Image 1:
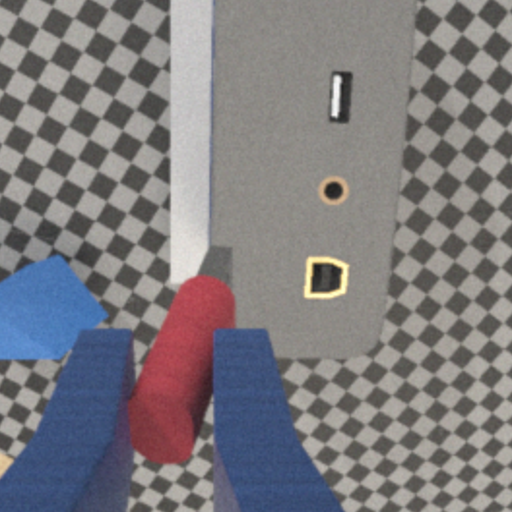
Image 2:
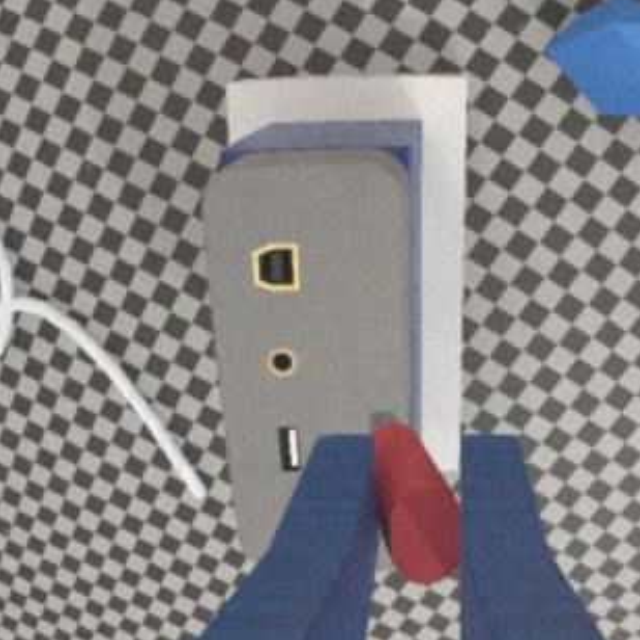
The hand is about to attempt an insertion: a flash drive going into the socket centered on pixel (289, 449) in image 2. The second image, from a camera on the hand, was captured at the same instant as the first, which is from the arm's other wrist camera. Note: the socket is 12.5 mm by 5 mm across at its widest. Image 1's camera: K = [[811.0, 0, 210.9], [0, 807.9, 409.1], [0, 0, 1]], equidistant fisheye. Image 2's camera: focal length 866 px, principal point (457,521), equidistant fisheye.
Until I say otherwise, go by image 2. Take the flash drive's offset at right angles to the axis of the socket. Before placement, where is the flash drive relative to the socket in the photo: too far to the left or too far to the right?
It's too far to the right.

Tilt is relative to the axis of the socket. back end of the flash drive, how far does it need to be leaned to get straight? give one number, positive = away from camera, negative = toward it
+13.1°

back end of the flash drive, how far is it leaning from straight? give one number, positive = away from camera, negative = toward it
-13.1°

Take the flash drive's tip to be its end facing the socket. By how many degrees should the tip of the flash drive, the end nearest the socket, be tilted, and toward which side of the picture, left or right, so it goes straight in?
9.0° to the right

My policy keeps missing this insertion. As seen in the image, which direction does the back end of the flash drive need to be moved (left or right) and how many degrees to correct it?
Left, 9.0 degrees

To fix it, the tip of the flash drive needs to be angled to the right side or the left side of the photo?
It needs to be angled to the right side.

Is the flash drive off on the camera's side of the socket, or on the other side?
the camera's side

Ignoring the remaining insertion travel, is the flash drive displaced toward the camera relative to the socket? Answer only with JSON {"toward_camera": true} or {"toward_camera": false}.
{"toward_camera": true}

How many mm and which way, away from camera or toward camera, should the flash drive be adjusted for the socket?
32.8 mm away from the camera.
